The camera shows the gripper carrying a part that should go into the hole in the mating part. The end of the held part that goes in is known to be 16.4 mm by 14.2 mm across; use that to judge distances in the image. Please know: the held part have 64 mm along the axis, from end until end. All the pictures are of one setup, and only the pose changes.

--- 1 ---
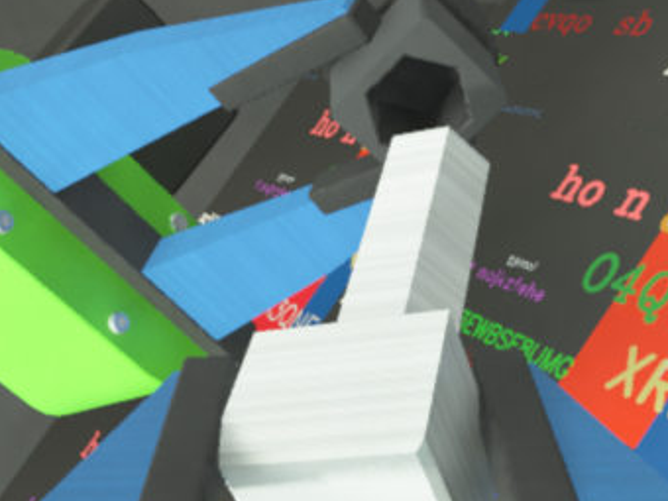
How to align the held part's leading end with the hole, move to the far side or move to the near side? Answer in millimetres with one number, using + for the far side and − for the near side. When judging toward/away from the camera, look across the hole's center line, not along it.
-4
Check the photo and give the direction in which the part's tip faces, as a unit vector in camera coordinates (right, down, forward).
[0.18, -0.67, 0.72]

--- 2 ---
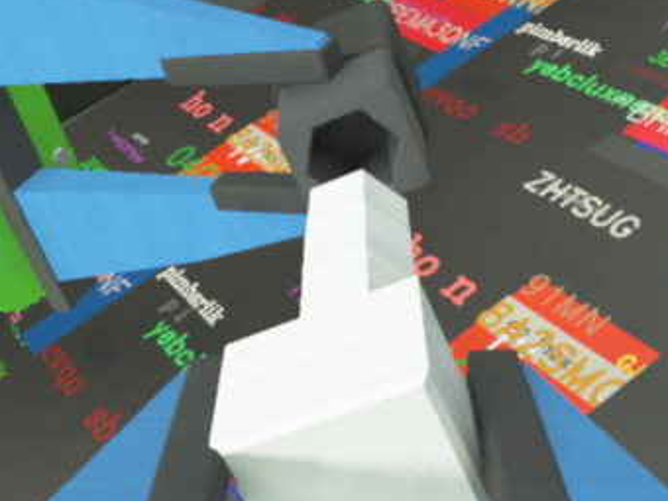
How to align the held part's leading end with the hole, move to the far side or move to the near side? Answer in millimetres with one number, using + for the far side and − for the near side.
0
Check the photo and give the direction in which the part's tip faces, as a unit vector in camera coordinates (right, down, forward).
[-0.03, -0.51, 0.86]

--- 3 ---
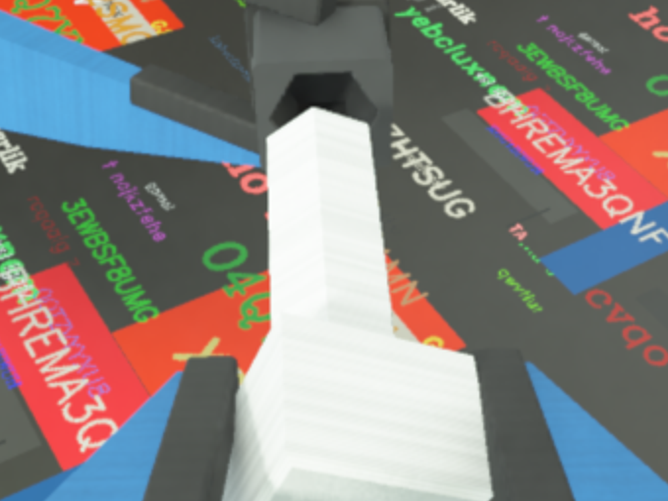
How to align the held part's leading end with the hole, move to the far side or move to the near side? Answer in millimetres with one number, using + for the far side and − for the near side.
3
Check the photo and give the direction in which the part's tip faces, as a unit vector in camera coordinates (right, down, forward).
[-0.08, -0.73, 0.68]

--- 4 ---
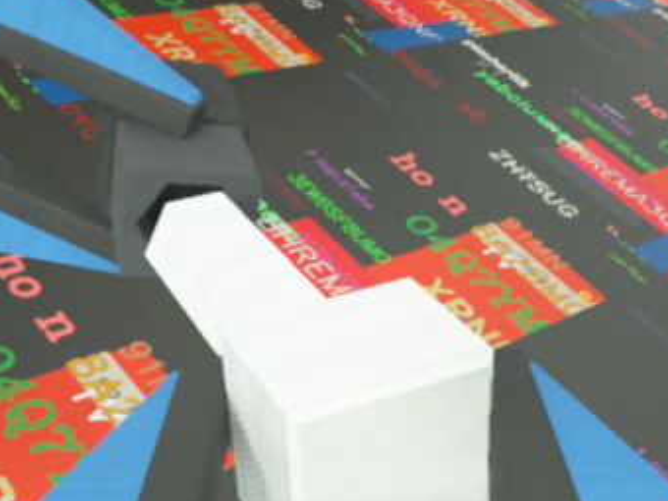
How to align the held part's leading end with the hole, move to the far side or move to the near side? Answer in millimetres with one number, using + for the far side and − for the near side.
5
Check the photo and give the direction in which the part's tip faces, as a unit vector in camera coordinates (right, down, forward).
[-0.45, -0.43, 0.78]

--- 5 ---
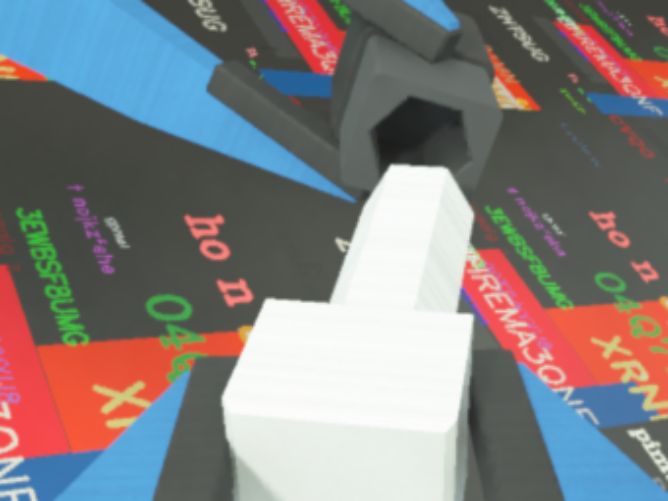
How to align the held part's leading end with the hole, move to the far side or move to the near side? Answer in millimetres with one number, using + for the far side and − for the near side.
-4
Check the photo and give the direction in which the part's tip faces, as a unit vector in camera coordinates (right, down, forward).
[0.16, -0.54, 0.82]

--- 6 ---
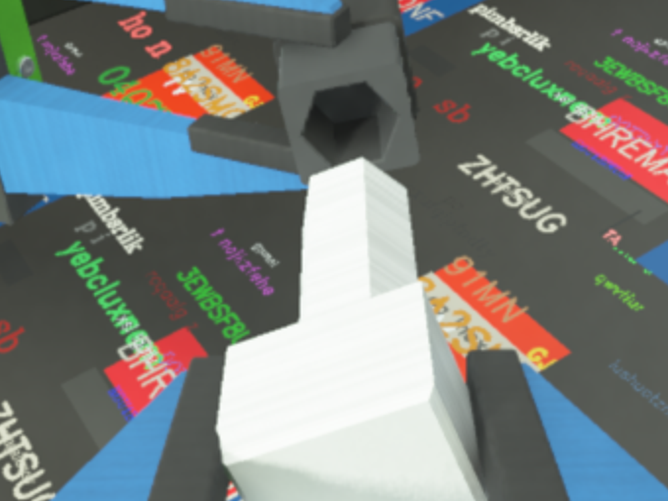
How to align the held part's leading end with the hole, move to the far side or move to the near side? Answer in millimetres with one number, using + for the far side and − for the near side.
0
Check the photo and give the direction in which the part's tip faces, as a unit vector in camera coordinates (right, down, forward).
[-0.03, -0.56, 0.83]

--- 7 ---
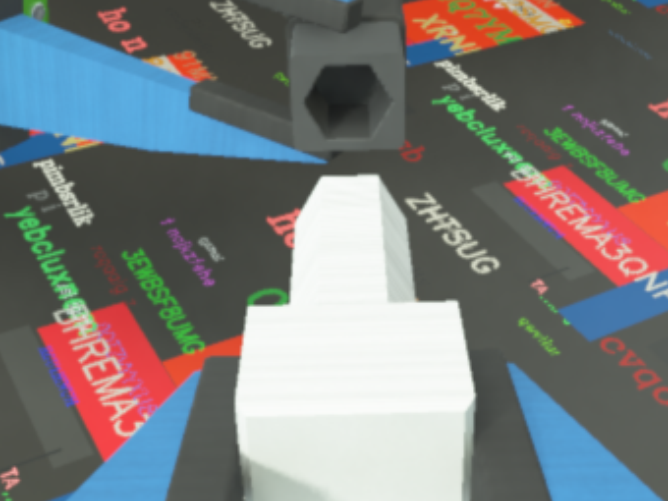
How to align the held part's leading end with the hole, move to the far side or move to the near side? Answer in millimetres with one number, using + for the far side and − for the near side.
0
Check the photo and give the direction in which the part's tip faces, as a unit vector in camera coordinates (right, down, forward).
[-0.03, -0.51, 0.86]

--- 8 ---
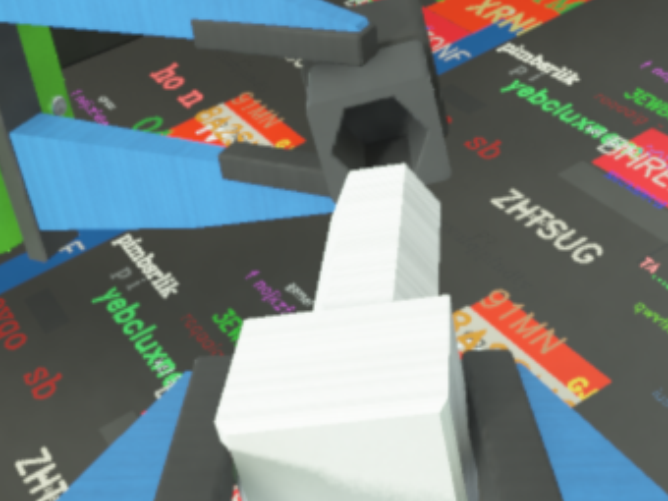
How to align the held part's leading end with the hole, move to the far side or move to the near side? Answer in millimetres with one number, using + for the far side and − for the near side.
0
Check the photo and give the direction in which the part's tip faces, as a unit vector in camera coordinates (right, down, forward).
[0.06, -0.54, 0.84]
